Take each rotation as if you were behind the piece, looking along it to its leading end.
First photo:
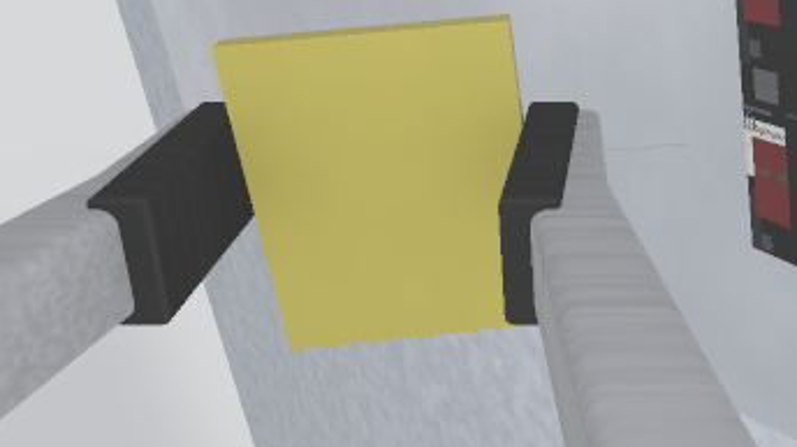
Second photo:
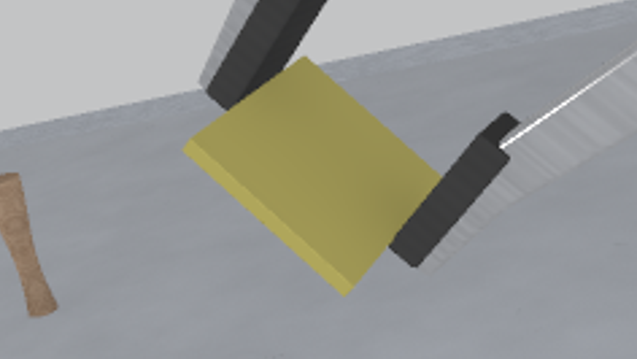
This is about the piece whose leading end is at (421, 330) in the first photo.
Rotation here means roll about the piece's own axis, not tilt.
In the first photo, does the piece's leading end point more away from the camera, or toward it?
Away
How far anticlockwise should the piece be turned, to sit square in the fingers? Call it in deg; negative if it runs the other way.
-4
